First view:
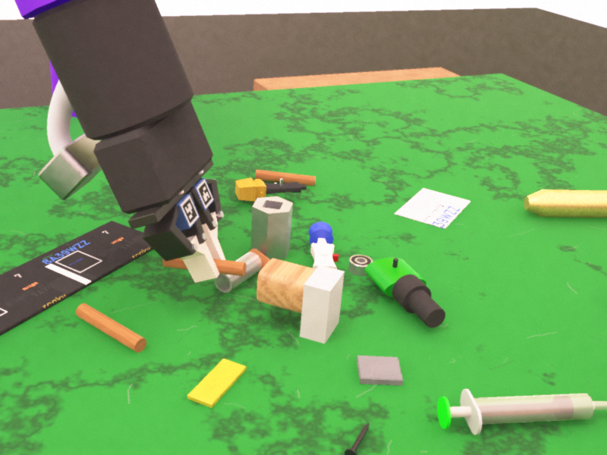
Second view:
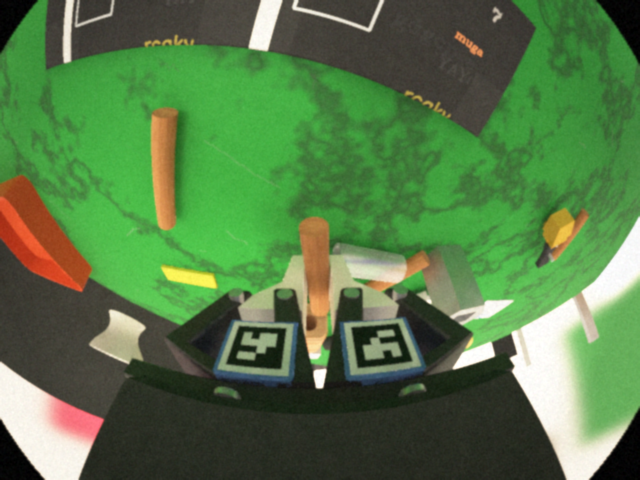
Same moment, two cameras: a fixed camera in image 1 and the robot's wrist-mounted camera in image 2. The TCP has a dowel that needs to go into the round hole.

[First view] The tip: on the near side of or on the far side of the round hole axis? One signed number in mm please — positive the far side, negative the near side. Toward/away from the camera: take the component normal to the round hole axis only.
4

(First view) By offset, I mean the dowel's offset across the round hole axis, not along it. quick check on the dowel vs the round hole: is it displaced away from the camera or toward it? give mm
away from the camera, 4 mm

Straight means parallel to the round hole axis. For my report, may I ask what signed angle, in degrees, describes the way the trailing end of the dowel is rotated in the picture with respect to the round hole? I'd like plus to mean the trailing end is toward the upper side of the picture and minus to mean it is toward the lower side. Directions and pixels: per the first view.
-8°

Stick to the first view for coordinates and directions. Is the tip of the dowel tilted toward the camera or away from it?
away

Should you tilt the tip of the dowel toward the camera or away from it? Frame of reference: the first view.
toward
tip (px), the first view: (244, 269)
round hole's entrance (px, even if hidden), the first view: (265, 276)
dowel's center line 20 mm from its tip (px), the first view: (214, 265)
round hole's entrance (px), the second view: (308, 322)
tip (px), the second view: (320, 307)
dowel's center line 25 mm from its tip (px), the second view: (318, 280)
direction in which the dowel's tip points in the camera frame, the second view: [0.05, 0.70, 0.71]
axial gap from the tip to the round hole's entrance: 17 mm
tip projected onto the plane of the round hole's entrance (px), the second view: (315, 319)
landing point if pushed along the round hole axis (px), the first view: (268, 275)
